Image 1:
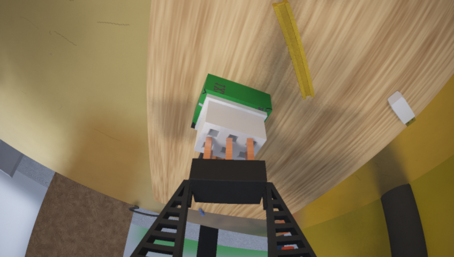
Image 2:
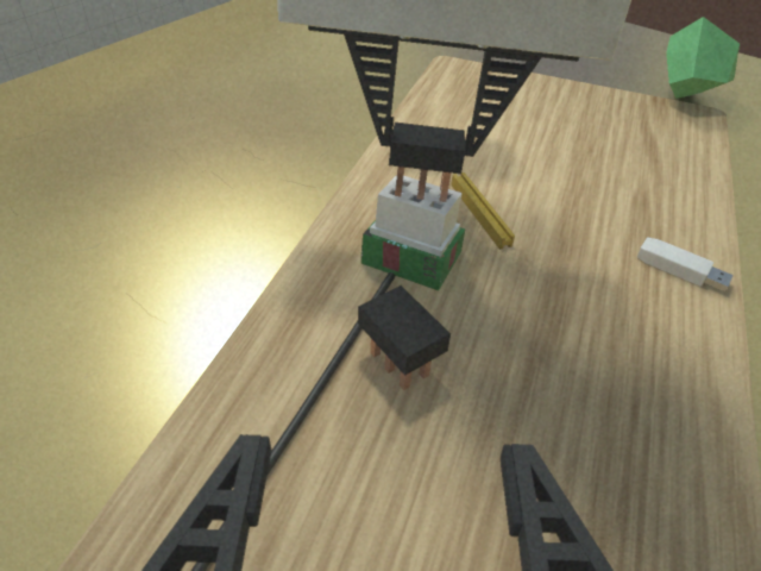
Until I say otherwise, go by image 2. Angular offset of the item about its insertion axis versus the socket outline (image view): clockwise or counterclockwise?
counterclockwise

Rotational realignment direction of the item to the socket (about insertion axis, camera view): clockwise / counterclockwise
clockwise

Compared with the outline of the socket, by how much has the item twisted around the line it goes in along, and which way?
Anticlockwise, 19.6°.
